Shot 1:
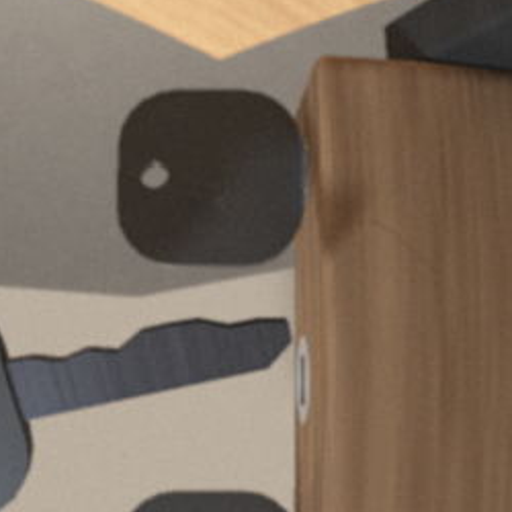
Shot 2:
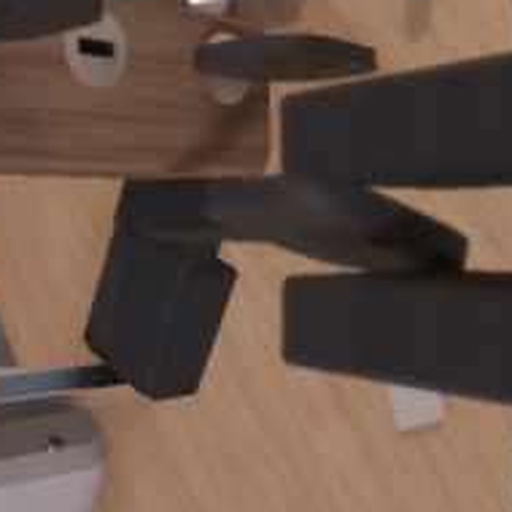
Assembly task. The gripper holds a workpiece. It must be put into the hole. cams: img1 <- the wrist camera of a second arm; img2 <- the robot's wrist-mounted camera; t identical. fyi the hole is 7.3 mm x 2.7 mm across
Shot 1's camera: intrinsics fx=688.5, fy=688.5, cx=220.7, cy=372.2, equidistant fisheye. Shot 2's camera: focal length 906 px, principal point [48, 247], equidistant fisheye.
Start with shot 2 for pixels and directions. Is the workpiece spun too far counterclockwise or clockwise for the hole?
Clockwise
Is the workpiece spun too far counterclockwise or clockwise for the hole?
Clockwise
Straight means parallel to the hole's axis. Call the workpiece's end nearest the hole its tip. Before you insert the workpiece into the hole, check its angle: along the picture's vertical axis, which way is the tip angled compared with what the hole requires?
Down
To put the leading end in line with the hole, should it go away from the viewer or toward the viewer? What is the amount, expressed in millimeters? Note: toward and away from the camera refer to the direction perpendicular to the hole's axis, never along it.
Toward, 2.5 mm
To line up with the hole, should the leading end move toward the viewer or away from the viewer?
Toward
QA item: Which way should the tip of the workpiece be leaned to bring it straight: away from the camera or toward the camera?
The tip should be leaned 12° toward the camera.
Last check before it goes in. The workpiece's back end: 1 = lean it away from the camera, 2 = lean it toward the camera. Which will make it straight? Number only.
1
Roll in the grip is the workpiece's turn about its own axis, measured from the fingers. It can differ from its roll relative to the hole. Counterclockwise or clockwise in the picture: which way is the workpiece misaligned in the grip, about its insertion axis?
clockwise
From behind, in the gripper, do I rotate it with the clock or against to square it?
against
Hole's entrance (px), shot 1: [302, 380]
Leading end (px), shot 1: [289, 329]
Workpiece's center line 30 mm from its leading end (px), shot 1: [10, 390]
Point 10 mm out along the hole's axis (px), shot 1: [233, 380]
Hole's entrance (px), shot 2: [96, 47]
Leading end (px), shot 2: [147, 229]
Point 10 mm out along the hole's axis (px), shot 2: [139, 38]
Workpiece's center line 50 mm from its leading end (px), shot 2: [378, 228]
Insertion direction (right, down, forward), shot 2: [-0.59, -0.04, 0.81]
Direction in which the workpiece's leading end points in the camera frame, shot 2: [-0.41, -0.01, 0.91]
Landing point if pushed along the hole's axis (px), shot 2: [124, 229]
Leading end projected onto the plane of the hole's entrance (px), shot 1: [340, 329]
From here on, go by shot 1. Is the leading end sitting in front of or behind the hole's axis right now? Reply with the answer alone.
In front
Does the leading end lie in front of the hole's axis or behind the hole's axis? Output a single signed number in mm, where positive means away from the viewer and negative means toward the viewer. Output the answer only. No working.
-28.3
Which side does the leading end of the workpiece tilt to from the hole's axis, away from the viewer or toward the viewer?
Toward
